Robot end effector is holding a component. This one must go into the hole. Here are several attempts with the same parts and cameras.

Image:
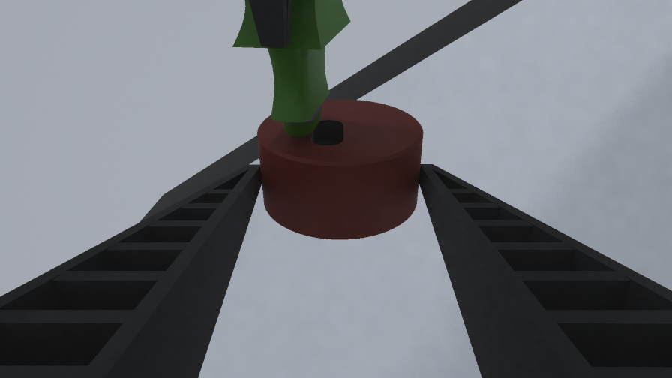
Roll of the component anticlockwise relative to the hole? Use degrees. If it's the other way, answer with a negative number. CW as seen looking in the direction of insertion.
-10.0
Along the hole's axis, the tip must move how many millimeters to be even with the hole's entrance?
1.5 mm

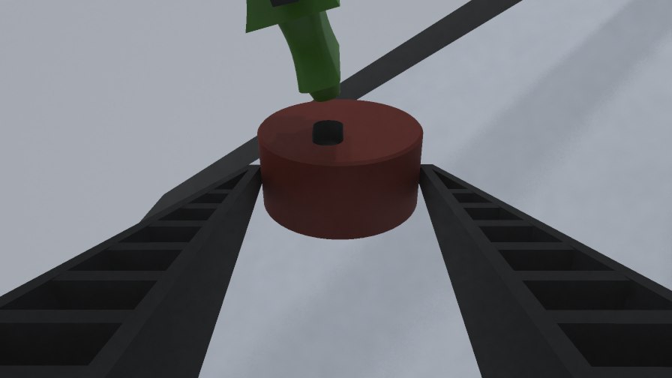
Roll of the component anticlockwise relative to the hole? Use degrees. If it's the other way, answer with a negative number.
0.0
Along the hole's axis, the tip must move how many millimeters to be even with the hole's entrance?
11.7 mm

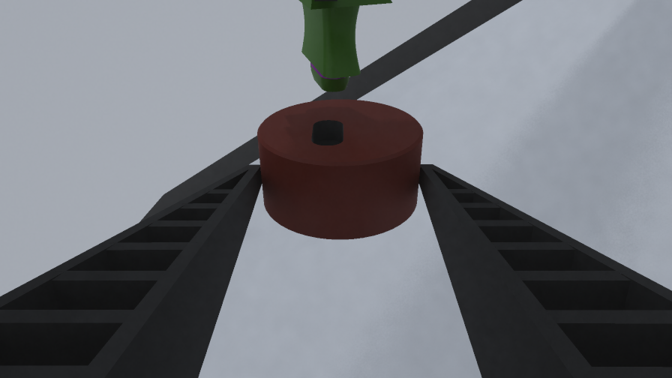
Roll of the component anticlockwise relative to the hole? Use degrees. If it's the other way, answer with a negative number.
18.1
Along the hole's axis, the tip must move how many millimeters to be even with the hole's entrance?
9.0 mm

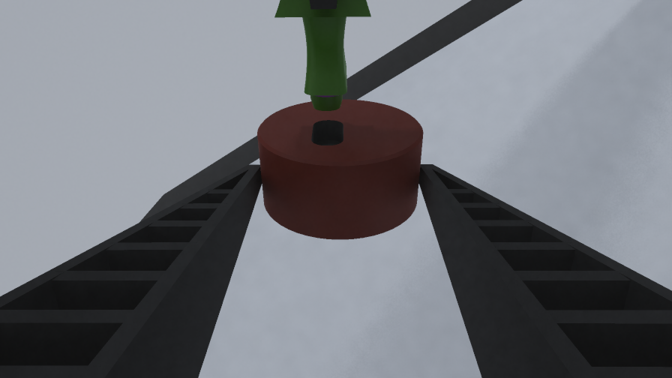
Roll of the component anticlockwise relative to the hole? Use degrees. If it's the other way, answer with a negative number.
0.0
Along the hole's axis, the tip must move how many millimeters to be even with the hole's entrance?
8.3 mm
